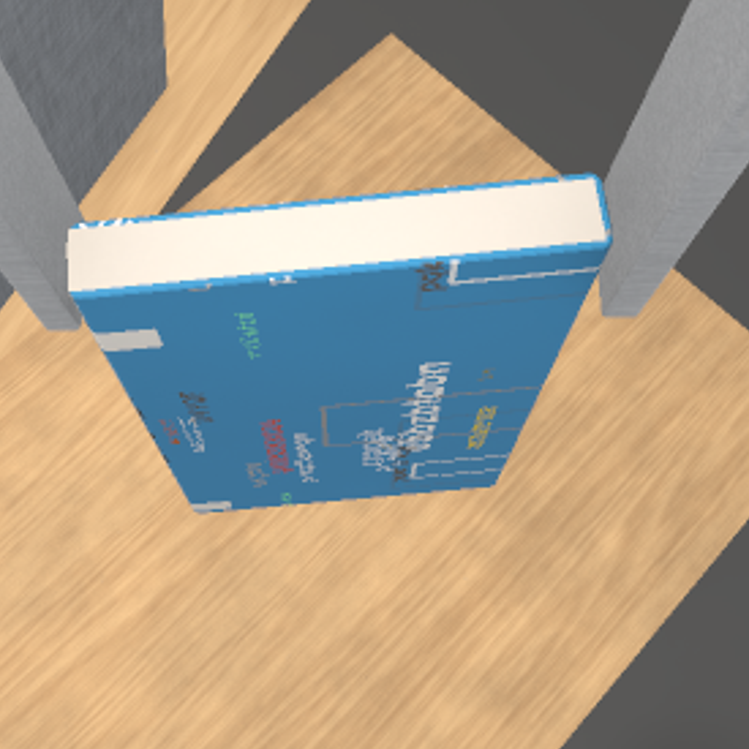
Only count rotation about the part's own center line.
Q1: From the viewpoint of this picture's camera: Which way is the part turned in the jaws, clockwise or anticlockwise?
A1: anticlockwise
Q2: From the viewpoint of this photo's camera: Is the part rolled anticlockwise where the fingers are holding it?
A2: yes
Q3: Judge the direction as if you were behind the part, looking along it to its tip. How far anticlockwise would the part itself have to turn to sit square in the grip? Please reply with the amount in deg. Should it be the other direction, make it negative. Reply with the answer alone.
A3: -4
